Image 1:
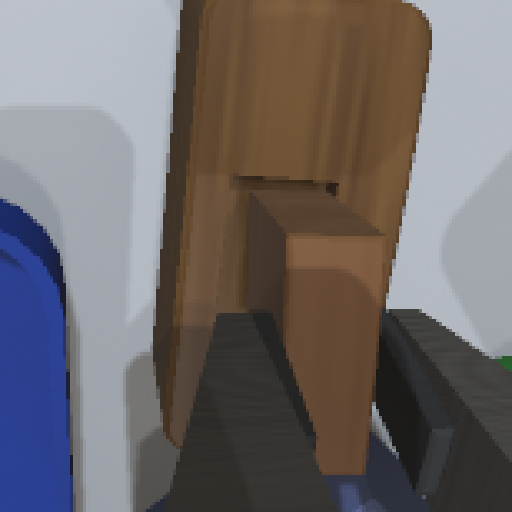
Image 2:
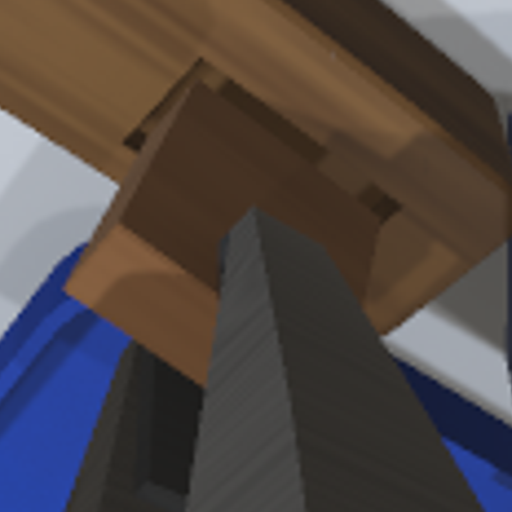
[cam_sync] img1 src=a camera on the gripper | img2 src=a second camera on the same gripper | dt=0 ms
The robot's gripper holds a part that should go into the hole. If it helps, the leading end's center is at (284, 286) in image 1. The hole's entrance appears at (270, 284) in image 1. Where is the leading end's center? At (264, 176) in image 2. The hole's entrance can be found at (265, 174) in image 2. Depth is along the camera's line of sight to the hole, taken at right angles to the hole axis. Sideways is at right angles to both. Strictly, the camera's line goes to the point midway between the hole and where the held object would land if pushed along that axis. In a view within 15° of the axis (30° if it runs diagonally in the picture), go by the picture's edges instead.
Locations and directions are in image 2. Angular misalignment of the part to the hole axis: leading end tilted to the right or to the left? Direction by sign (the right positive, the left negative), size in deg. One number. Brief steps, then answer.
Leading end at (264, 176)
20 mm back along its center line: (225, 281)
If it were straight, that would be at (261, 292)
The difference has a component of 37.0 px to the left
At about 10.43 px/mm, that's 37.0 / 10.43 = 3.5 mm
Its tail end leans asin(3.5 / 20) = 10° that way, so its leading end points to the right
=> 10

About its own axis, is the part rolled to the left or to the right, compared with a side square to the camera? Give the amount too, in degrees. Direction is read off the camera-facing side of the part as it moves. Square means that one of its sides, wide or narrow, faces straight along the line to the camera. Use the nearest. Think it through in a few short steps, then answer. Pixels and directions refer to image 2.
Across its leading end, its midline runs from (172, 107) to (353, 243)
Square to the camera, that would run from (156, 136) to (372, 217)
So it's rolled about 19° to the right
=> 19 degrees right

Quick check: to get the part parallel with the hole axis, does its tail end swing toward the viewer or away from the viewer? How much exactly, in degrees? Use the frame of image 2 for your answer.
3 degrees away

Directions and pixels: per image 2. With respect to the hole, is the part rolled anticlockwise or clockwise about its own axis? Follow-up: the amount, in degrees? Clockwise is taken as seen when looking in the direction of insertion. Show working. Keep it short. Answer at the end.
Across its leading end, its midline runs from (172, 107) to (353, 243)
Matched to the hole, that would run from (176, 102) to (348, 247)
So it's rolled about 4° anticlockwise
=> 4 degrees anticlockwise

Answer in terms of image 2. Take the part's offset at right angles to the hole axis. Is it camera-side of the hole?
Yes.
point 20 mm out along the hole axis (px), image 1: (304, 358)
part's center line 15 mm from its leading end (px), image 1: (304, 320)
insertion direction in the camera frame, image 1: [-0.03, -0.46, 0.89]
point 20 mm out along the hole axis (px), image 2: (262, 287)
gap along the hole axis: 2.6 mm
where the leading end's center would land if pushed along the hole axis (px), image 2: (265, 163)
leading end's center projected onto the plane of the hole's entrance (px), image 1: (280, 278)

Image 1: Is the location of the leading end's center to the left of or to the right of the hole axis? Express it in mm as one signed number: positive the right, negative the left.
1.5

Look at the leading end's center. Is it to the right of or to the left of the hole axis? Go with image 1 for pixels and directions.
right
